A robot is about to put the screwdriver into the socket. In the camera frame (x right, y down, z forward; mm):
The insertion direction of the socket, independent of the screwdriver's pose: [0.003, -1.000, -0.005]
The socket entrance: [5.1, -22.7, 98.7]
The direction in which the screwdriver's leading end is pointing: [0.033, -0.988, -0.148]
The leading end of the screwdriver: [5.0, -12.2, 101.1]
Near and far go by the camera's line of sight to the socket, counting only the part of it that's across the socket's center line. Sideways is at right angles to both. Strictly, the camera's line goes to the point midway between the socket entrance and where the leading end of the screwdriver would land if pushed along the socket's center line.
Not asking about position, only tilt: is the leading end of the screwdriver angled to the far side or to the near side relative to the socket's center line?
near side

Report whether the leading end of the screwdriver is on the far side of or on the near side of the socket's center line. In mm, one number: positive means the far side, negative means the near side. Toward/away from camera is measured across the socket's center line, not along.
2

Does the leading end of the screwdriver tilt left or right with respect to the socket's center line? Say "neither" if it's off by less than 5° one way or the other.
neither
